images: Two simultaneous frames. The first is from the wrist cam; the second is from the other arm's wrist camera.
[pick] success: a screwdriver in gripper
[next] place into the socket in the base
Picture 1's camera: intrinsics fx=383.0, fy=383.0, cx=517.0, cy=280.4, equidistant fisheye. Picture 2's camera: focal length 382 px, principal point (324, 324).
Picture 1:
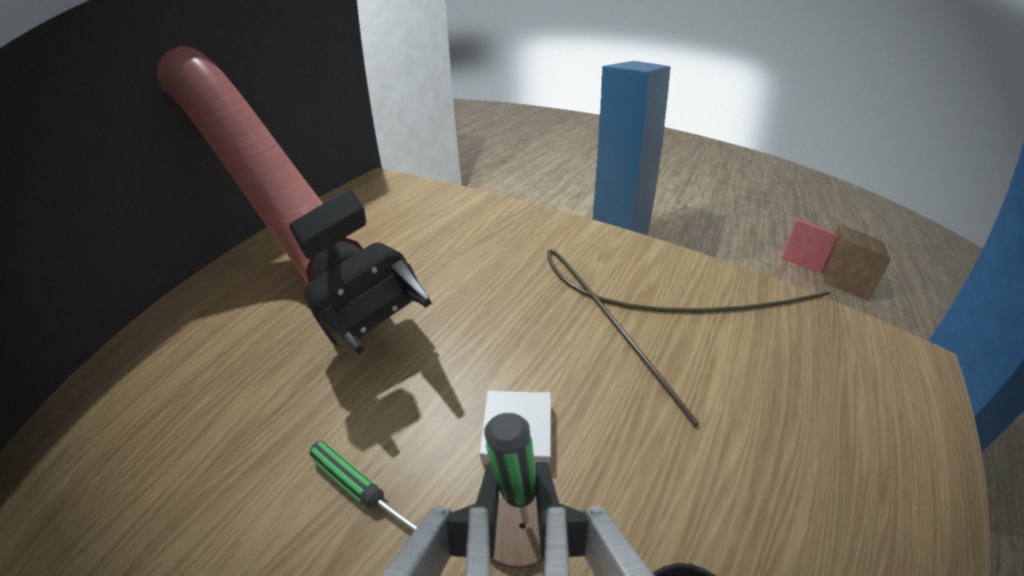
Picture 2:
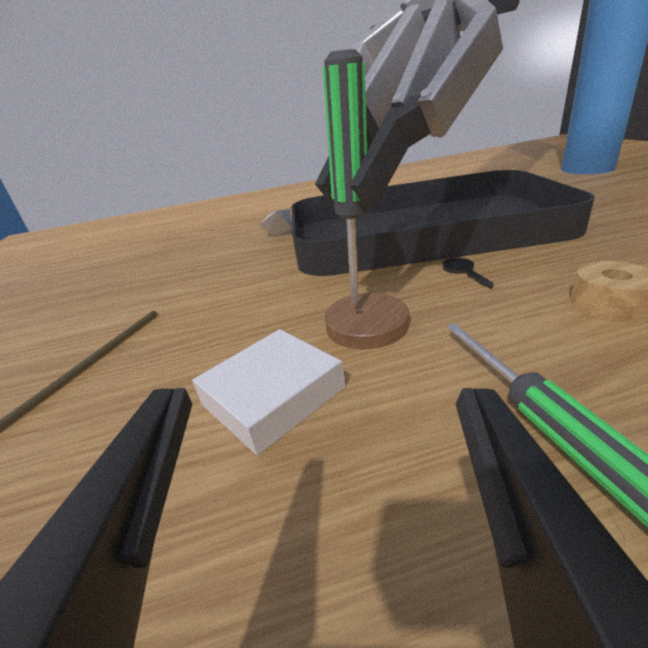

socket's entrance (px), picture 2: (359, 312)
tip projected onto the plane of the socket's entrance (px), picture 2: (355, 312)
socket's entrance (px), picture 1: (522, 525)
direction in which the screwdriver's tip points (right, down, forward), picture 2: [0.09, 0.83, 0.55]
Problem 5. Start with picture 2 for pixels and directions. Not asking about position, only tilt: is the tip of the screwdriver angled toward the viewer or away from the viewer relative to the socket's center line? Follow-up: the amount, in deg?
away, 1.5°
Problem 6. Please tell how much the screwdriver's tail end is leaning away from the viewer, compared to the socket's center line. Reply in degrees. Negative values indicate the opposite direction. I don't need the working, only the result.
-1.5
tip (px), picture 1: (525, 520)
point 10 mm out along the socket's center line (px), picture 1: (522, 521)
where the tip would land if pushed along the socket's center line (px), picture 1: (525, 523)
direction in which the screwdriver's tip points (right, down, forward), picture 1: [0.07, 0.78, 0.62]
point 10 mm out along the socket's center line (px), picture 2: (358, 298)
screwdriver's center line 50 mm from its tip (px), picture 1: (520, 496)
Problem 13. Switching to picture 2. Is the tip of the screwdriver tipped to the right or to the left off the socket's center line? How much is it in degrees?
left, 2.1°
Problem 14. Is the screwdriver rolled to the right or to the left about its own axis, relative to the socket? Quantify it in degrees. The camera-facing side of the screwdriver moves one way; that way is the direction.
Can't tell exactly from this view: somewhere between 21.0° left and 13.0° right. A closer look or another angle would help.
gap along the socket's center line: 7.2 mm
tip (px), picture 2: (354, 302)
